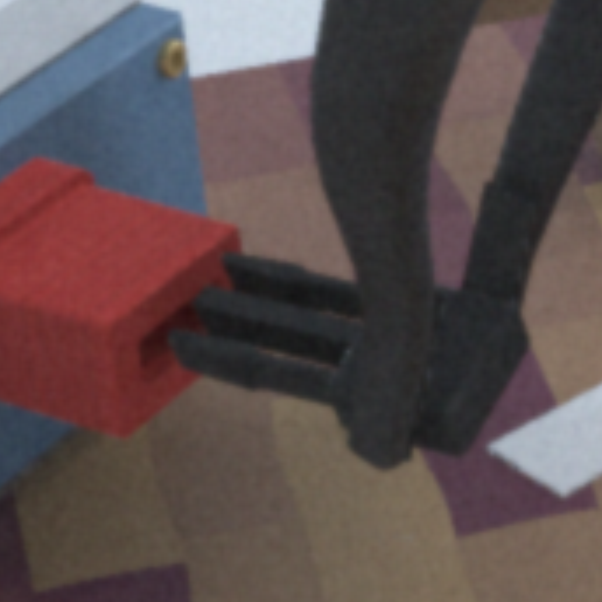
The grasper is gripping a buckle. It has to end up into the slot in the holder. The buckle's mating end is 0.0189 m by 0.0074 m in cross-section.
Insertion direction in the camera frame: [-0.88, -0.17, 0.44]
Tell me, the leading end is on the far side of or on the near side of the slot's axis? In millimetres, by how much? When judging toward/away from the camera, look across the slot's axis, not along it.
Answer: 2 mm to the near side
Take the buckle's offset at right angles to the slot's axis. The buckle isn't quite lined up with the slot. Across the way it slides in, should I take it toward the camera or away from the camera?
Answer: away
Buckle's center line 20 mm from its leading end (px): [319, 338]
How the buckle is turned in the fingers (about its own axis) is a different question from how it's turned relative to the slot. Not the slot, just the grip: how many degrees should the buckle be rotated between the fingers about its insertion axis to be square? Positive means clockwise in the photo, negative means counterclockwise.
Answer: 19°
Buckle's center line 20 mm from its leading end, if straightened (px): [316, 341]
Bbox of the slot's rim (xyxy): [137, 274, 226, 389]
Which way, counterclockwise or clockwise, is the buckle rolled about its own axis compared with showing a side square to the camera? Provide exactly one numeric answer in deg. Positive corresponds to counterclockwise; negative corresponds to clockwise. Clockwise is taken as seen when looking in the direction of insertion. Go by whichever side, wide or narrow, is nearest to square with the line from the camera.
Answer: -32
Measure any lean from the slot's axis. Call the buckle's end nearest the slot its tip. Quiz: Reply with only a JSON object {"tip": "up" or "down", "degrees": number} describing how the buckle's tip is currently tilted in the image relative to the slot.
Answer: {"tip": "down", "degrees": 2}
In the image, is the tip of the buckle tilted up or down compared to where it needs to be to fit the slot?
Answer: down
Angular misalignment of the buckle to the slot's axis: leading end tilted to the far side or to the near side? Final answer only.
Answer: Near side
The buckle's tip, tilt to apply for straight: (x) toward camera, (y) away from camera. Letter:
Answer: y
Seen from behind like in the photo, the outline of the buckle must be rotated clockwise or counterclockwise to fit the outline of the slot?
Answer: clockwise
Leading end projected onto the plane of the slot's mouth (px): [181, 303]
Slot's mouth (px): [182, 331]
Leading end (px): [204, 309]
